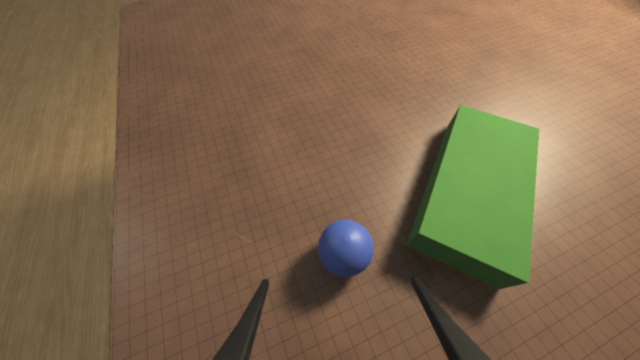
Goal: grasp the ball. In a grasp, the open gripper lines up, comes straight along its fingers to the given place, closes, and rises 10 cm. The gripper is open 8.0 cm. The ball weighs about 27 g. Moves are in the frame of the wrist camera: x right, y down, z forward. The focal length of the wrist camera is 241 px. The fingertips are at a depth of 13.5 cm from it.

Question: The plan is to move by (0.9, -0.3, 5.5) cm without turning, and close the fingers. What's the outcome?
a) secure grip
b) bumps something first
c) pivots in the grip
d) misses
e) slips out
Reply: a

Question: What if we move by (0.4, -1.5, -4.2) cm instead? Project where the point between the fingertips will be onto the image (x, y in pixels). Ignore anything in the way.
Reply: (358, 286)

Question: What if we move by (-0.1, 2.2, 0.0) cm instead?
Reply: (338, 321)

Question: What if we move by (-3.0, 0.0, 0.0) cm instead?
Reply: (286, 281)

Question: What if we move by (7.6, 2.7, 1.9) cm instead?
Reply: (455, 311)

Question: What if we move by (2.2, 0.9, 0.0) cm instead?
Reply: (379, 297)

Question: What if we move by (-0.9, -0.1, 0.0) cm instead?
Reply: (323, 278)

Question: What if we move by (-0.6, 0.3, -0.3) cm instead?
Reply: (329, 288)
